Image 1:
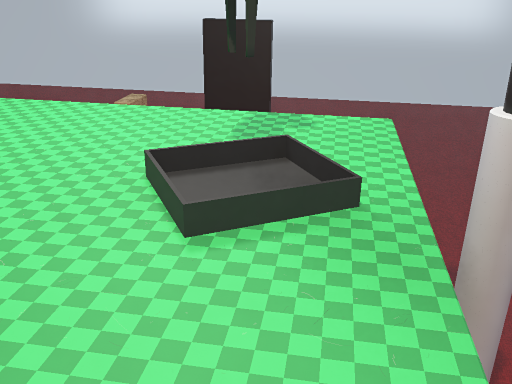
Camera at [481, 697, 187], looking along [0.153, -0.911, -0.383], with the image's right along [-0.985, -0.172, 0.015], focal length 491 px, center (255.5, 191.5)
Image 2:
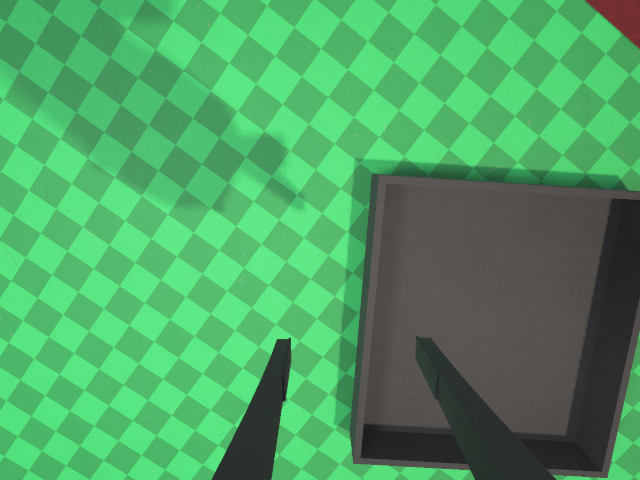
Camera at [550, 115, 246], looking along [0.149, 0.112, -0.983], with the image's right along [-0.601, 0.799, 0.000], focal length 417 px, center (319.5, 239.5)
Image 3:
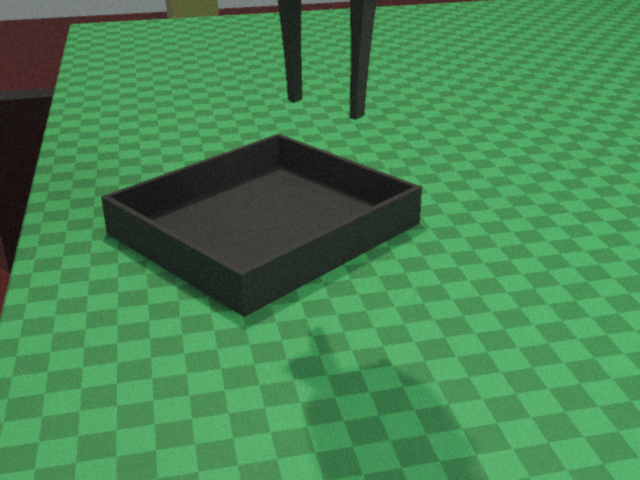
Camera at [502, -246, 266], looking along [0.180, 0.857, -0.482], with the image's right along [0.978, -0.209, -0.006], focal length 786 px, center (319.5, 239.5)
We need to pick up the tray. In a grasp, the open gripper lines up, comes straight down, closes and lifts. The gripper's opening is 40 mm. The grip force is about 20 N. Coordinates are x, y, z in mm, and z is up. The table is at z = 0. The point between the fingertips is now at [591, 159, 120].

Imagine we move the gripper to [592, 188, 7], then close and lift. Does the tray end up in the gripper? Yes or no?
Yes

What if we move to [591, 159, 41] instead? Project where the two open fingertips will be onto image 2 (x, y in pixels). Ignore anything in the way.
[301, 279] and [380, 278]

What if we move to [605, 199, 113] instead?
[359, 432] and [472, 431]
